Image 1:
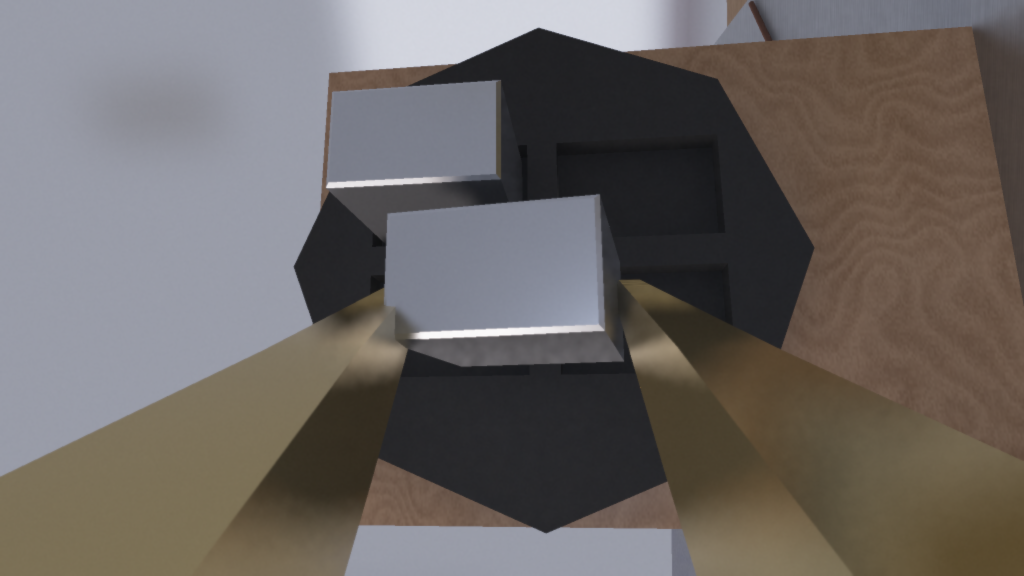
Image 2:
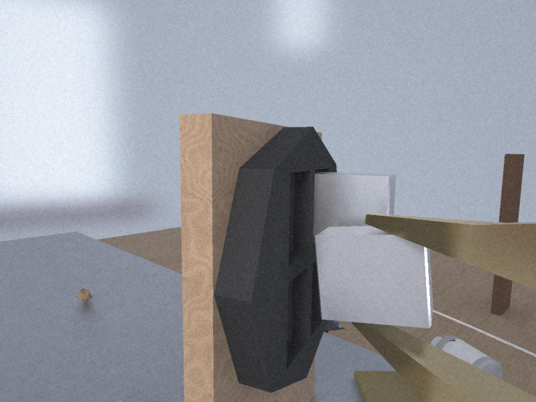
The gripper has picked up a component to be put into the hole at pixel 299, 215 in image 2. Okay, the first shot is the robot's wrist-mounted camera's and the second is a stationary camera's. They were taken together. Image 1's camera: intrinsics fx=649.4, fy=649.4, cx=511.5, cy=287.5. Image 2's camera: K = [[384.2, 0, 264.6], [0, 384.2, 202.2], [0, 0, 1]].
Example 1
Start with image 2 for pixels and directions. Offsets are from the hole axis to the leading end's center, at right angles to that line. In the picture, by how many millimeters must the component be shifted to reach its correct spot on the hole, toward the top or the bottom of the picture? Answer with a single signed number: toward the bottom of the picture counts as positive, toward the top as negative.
-27 mm

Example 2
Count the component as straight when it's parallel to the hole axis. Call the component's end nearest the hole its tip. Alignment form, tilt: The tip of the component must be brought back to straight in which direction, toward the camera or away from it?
The tip must be brought back 2° toward the camera.

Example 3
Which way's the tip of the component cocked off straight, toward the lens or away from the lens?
Away

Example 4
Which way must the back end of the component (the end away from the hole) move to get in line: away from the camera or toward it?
Away from the camera

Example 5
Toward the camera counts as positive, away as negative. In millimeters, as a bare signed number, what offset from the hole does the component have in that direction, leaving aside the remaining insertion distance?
-6

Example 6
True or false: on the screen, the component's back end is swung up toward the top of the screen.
True
